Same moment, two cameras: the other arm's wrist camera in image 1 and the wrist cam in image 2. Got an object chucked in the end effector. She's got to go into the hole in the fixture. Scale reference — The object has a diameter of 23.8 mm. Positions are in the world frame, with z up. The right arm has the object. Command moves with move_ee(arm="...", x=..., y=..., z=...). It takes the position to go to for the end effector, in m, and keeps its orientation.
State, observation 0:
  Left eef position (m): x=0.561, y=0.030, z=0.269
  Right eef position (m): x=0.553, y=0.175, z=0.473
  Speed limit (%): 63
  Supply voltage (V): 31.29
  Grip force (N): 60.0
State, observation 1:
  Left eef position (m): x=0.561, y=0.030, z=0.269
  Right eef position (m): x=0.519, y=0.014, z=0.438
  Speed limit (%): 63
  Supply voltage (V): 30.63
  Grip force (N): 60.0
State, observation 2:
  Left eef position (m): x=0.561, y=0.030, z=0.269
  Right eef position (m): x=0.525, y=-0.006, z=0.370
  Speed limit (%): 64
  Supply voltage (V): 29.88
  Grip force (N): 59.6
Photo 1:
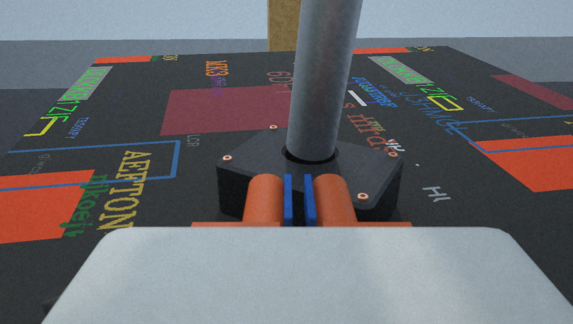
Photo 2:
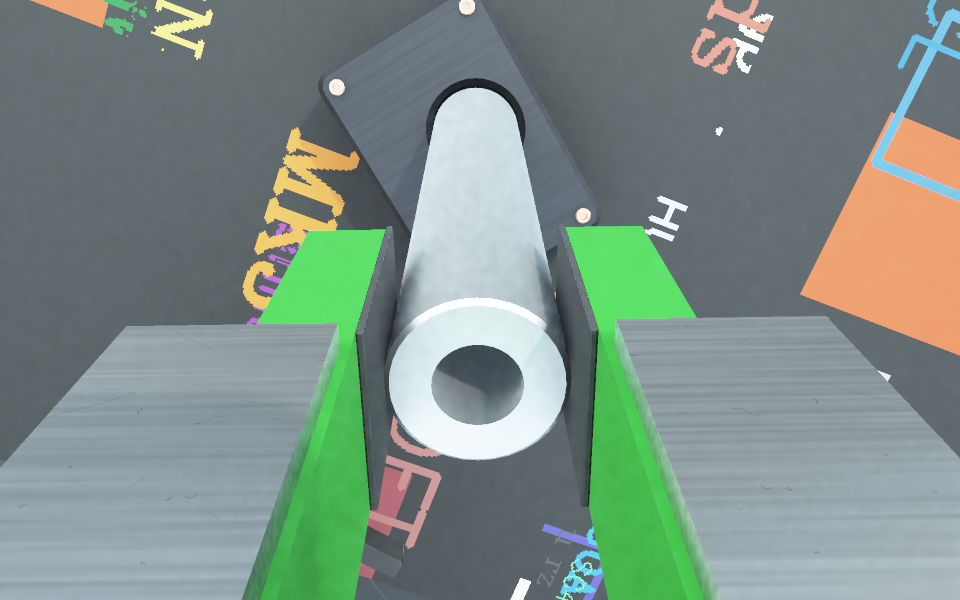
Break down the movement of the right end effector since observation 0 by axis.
x=-0.028, y=-0.181, z=-0.103
